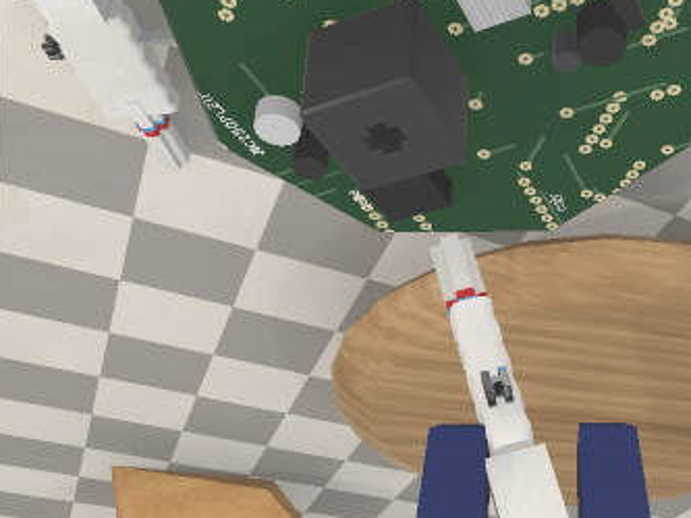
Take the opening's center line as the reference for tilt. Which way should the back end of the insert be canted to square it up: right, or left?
It should be canted left.
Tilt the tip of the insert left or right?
Right
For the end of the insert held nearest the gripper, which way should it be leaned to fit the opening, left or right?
left
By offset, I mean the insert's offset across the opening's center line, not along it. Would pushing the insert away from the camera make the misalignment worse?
No
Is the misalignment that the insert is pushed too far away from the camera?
No
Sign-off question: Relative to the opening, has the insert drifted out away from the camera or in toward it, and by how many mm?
In toward the camera, 4.1 mm
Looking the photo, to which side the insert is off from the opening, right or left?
Right
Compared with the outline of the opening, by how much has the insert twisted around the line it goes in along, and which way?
Clockwise, 20°.
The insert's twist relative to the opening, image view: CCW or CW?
CW
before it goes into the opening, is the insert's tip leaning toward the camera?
no
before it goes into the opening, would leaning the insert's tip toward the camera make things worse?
no
